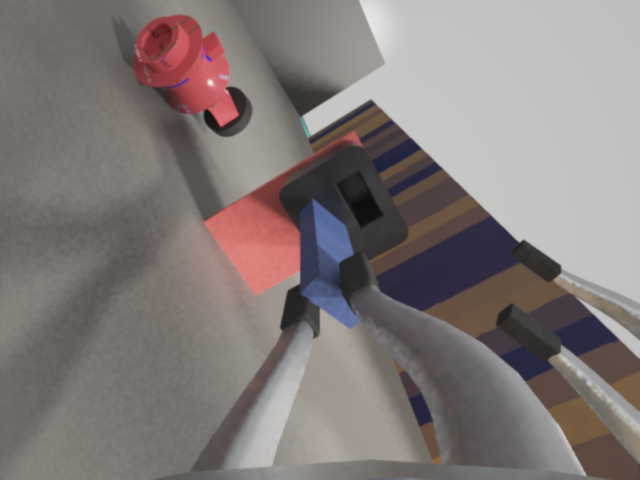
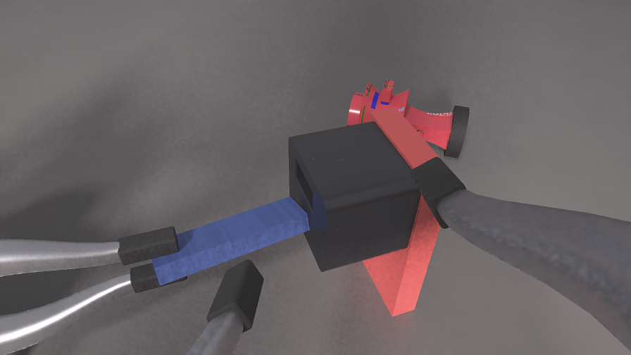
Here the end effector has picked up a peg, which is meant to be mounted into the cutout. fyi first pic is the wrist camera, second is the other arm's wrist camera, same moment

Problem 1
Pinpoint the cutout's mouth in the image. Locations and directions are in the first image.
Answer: (359, 200)
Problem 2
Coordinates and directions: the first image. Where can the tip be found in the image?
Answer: (322, 219)
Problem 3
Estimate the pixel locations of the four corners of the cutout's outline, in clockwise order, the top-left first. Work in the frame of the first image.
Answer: (335, 185), (358, 171), (382, 215), (360, 227)
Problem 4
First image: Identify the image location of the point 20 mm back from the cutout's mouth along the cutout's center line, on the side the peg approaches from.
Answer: (364, 211)
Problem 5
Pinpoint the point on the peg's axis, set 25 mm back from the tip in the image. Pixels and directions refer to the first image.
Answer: (326, 243)
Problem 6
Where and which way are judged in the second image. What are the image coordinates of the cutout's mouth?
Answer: (303, 185)
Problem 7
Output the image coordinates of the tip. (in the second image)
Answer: (299, 212)
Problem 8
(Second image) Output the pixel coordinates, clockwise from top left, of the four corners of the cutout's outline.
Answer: (295, 159), (312, 192), (311, 212), (295, 178)
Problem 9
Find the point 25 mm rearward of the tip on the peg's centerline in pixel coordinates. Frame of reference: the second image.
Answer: (246, 231)
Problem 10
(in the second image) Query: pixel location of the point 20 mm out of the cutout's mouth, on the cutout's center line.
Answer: (257, 195)
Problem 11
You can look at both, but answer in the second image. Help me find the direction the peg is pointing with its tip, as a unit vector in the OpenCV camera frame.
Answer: [0.89, -0.29, 0.36]
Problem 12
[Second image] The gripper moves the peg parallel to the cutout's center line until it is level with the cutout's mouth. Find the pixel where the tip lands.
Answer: (302, 212)
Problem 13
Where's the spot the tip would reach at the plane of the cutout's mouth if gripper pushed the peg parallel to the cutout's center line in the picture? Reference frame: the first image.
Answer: (322, 218)
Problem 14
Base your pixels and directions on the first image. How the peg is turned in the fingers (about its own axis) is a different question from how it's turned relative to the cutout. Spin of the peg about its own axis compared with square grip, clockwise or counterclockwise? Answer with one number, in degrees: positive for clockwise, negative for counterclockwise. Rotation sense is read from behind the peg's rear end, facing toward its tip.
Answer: -18
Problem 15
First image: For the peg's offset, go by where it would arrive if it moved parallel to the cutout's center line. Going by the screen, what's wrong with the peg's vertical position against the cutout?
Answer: It's low
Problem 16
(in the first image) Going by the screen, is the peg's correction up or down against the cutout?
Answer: The correction is up on the screen.
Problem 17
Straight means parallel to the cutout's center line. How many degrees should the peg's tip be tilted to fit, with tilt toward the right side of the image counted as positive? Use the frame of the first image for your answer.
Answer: 3°
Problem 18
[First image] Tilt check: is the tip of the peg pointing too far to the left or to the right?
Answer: left
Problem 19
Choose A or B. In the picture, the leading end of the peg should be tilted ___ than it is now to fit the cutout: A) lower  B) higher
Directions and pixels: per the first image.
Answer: A
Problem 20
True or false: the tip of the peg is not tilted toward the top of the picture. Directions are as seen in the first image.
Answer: False
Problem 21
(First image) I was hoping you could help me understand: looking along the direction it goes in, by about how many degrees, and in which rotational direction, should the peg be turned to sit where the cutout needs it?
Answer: 18° clockwise
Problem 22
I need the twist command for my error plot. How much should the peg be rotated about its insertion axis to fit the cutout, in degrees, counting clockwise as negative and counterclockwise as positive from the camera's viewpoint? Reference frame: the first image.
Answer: -18°
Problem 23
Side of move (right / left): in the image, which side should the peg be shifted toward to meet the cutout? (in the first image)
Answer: Right
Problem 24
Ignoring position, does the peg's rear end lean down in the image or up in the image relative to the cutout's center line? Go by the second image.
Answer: down
